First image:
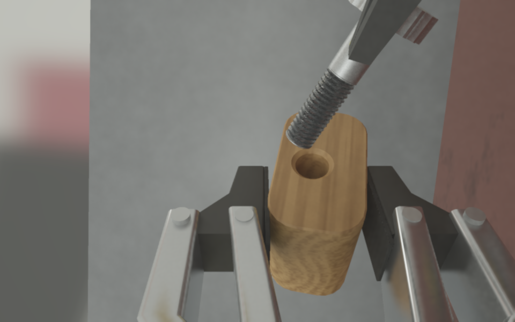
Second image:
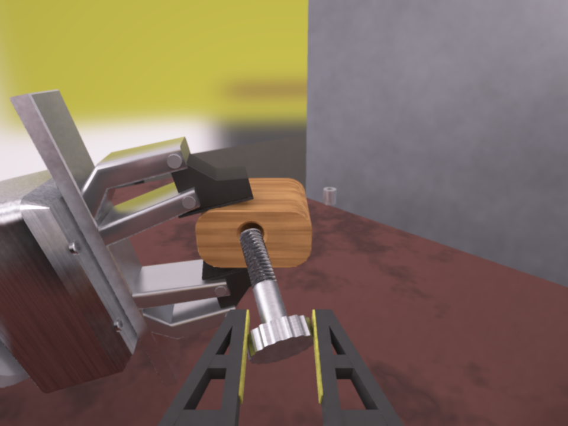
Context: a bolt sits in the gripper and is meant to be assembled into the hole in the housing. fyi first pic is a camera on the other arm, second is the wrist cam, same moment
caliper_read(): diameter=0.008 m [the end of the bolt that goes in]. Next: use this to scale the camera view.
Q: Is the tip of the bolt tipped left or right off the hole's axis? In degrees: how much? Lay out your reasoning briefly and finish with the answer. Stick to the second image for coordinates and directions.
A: Tip at [250, 235]
30 mm back along its center line: [273, 317]
If it were straight, that would be at [240, 289]
The difference has a component of 39.6 px right
At about 3.64 px/mm, that's 39.6 / 3.64 = 10.9 mm
Its back end leans asin(10.9 / 30) = 21° that way, so its tip points left
Answer: Left, 21 degrees
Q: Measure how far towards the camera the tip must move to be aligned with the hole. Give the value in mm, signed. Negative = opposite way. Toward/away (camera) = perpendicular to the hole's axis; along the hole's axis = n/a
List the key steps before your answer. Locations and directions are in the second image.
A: The second image: tip at [250, 235], hole at [251, 235]
The first image: tip at [298, 139], hole at [312, 163]
Let g be the gap along the axis, d the offset away from the second image's camera, and s the offset to the right in the second image
s ≈ -0.6 mm
In the second image it looks 0.1 mm out along the axis: 0.48 g + 0.88 d = 0.1
In the first image it looks 5.6 mm out along the axis: 0.66 g - 0.16 d + 0.73 s = 5.6
Solving: g = 8.1 mm, d = -4.3 mm
Answer: -4.3
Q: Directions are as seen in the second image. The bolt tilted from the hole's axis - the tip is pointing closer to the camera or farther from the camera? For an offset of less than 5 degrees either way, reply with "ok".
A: Closer
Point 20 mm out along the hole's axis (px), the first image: [318, 106]
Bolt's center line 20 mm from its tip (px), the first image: [342, 74]
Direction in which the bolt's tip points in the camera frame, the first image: [-0.46, 0.72, 0.52]
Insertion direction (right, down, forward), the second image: [0.00, -0.41, 0.91]
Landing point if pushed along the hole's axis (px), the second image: [252, 224]
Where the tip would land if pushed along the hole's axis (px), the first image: [296, 160]
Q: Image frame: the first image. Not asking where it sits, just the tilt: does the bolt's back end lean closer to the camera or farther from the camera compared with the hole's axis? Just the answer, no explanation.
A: Farther
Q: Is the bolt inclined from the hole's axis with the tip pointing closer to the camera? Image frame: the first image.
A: Yes
